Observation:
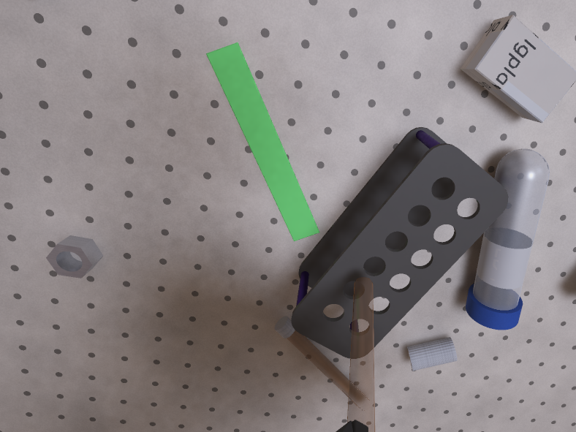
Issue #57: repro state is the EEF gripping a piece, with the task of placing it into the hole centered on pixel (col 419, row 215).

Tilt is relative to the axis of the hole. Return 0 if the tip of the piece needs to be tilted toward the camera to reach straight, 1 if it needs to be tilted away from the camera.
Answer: 1
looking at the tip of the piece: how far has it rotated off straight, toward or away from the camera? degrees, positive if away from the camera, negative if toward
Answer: -7°
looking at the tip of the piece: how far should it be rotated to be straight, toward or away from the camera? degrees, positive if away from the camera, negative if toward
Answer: +7°
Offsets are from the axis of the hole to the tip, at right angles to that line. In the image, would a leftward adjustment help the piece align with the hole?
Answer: No
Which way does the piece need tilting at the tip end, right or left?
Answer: Left
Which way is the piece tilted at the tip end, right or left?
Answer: Right
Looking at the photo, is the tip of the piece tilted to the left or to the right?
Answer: To the right.
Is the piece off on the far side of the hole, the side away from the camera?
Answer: Yes
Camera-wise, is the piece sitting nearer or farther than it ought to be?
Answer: farther
